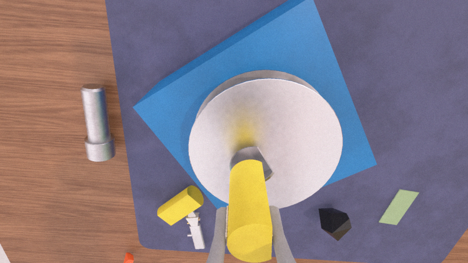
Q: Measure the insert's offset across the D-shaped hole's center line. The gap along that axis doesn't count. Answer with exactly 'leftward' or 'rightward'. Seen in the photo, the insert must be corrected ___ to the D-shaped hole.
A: rightward
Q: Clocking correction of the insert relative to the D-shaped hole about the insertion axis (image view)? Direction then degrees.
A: CCW 28 deg
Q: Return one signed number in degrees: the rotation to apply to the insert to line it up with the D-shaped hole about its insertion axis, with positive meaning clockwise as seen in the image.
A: -28
